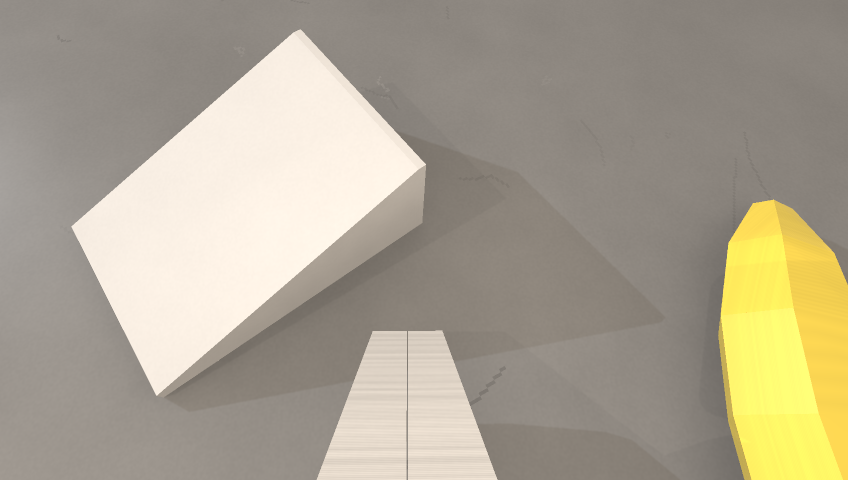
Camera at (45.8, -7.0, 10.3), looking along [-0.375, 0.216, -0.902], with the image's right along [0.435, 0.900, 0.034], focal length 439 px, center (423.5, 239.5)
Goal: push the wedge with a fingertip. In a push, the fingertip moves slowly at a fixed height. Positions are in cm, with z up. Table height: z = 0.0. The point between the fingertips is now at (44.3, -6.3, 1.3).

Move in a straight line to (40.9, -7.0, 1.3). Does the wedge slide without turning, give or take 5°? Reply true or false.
true

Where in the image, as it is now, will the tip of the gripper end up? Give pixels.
(315, 234)

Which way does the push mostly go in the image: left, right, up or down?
up

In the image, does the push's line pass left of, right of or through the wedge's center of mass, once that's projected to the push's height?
Through it
